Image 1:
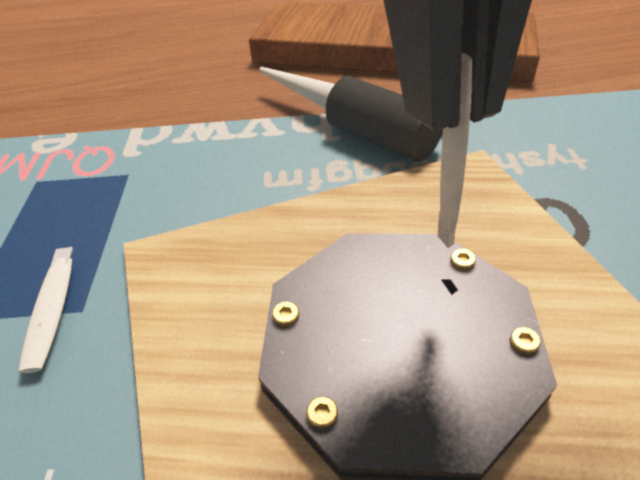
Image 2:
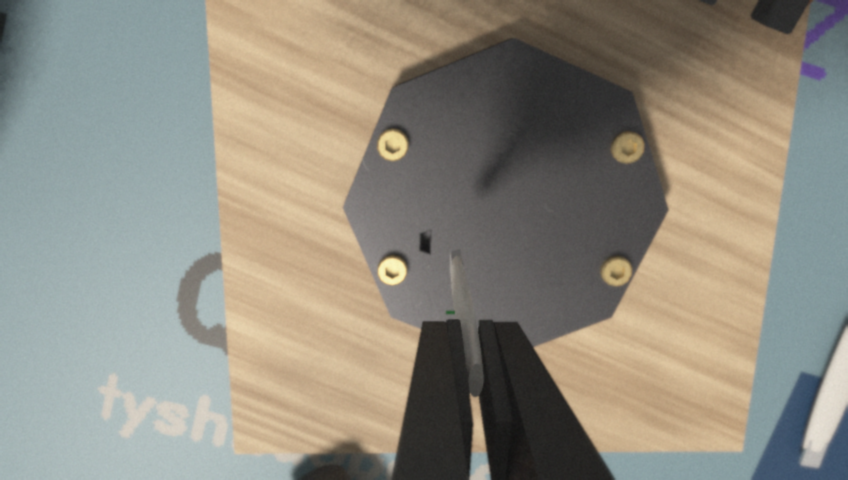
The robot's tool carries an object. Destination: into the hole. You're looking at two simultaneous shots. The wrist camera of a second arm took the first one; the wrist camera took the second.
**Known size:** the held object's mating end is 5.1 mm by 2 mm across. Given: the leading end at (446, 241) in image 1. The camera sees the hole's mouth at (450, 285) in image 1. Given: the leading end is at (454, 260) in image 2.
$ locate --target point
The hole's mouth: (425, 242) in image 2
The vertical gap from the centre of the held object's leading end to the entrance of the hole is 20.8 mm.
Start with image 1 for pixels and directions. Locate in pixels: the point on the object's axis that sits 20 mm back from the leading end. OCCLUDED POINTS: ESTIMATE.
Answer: (452, 168)
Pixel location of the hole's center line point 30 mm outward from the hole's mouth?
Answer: (467, 201)
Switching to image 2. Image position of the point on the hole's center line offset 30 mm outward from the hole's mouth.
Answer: (431, 283)
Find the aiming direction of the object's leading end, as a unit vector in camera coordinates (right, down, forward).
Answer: [-0.03, -0.39, 0.92]
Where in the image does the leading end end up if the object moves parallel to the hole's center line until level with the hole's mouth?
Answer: (447, 234)
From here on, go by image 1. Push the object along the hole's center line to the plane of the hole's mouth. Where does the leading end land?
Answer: (436, 296)
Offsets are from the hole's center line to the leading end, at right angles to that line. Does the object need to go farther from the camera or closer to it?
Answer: Farther from the camera, by 4.6 mm.
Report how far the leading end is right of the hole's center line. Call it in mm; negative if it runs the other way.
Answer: -2.9
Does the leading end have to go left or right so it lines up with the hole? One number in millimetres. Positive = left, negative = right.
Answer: -2.9
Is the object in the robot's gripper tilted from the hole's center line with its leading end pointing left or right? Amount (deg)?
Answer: 3.9 degrees right
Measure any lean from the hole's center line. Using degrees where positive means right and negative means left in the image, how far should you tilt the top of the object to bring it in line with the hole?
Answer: 3.9°
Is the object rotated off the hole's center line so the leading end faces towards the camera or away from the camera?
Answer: Towards
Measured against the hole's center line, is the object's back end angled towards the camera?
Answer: No
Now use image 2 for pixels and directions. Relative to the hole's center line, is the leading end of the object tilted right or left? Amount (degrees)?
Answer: 1.6 degrees right
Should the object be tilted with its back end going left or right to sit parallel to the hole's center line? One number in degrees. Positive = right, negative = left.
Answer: +1.6
